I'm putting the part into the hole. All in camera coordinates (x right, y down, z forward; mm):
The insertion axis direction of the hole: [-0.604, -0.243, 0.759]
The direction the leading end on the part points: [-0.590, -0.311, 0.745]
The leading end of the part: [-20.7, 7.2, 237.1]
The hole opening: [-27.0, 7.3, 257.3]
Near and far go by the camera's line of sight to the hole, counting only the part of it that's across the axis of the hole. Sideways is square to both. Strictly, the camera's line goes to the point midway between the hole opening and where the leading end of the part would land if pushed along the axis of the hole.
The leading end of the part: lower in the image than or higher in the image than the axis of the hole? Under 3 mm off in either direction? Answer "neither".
neither

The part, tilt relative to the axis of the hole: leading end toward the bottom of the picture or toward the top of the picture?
up

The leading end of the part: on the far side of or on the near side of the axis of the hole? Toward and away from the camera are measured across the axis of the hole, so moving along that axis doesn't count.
near side
